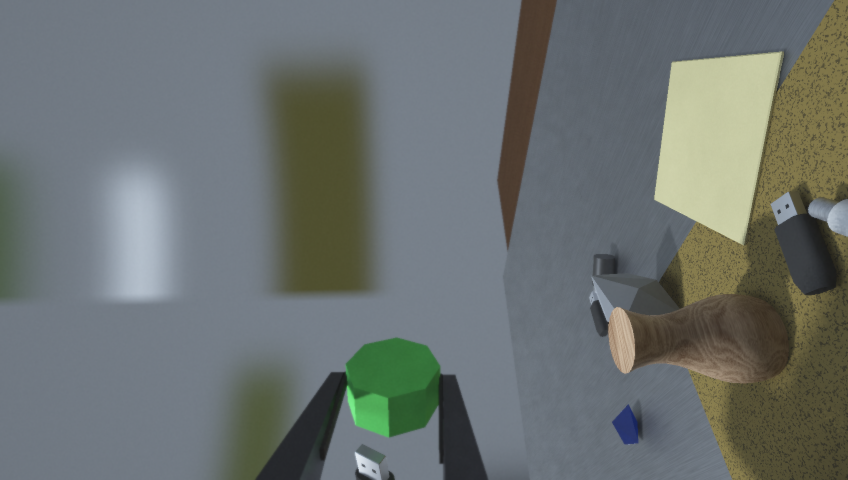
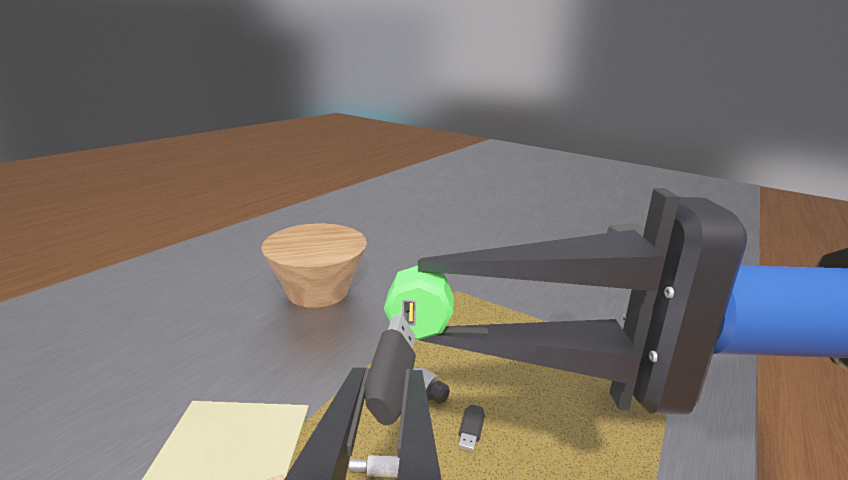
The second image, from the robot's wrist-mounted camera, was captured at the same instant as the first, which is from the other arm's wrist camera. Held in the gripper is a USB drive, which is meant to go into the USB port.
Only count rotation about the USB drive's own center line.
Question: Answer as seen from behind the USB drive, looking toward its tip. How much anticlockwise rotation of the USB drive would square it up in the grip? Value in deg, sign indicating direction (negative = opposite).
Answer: -30.8
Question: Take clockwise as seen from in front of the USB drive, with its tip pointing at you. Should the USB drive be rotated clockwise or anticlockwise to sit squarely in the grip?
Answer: Anticlockwise
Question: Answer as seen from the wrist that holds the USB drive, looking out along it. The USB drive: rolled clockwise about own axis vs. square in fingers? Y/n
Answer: No
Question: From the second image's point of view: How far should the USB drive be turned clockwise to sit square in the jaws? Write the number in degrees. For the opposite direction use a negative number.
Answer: +30.8
